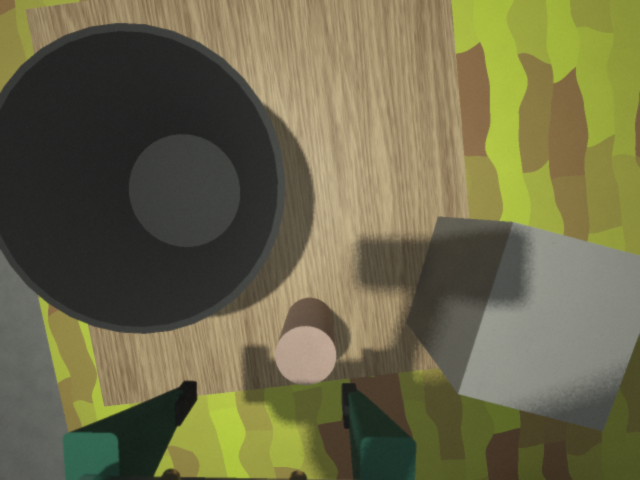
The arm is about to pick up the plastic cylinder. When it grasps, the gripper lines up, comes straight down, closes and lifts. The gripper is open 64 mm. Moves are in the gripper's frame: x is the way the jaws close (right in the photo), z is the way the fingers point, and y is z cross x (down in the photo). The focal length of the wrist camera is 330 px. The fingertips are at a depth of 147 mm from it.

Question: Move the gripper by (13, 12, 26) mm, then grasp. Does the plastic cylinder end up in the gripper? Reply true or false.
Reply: false

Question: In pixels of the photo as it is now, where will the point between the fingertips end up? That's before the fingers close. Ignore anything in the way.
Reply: (301, 386)

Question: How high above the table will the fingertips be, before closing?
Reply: 54 mm

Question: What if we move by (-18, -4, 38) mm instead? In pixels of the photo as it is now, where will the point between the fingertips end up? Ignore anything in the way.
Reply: (247, 346)

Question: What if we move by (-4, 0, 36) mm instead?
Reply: (272, 355)

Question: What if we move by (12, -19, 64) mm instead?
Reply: (304, 307)

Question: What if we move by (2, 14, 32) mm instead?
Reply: (282, 383)
